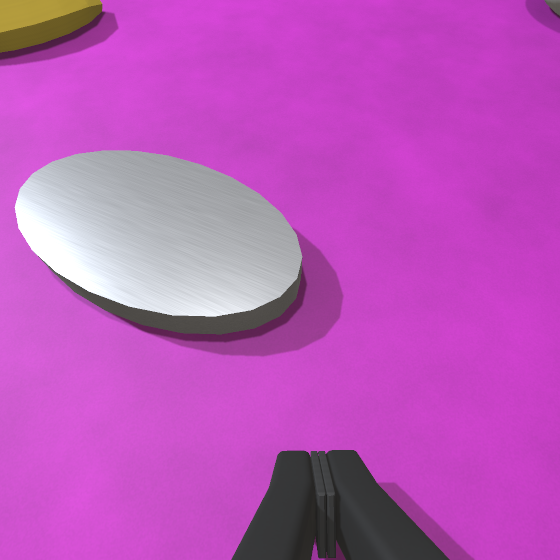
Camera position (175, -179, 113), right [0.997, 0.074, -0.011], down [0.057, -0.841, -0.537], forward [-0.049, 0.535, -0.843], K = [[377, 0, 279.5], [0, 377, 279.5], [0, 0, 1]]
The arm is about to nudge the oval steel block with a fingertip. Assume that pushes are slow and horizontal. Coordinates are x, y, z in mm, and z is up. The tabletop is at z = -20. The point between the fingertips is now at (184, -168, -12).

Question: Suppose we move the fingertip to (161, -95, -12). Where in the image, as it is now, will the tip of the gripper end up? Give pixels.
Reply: (264, 269)

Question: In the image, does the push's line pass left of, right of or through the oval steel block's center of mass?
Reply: Right of it

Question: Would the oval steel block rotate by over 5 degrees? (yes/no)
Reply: yes
